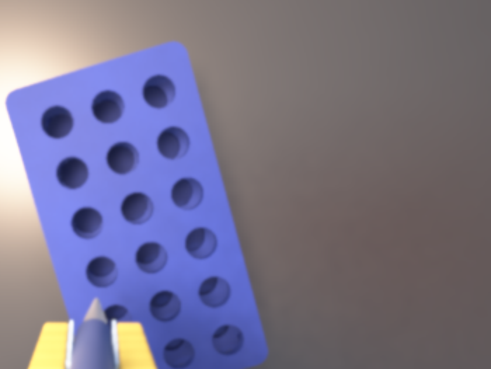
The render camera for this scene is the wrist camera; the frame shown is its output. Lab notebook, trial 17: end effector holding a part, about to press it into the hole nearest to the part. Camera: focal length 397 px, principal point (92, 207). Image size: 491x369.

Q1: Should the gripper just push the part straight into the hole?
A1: No. Swing the part's back end 2° down in the image, pivoting on its tip. Move the part 2.7 mm right and 2.9 mm up in the image. Then push it straight in.

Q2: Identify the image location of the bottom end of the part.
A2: (96, 300)

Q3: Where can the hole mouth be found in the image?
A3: (101, 272)

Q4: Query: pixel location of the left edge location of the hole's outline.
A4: (85, 272)

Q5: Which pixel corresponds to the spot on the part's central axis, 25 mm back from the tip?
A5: (95, 320)

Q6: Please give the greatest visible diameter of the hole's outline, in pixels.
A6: 32

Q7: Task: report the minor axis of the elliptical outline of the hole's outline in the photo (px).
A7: 32

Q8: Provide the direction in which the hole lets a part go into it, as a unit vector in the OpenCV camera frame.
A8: [0.00, -0.07, 1.00]

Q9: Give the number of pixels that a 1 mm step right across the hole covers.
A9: 2.0

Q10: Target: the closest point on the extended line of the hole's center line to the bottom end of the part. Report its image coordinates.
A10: (103, 293)

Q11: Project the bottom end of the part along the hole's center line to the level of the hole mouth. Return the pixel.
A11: (96, 277)
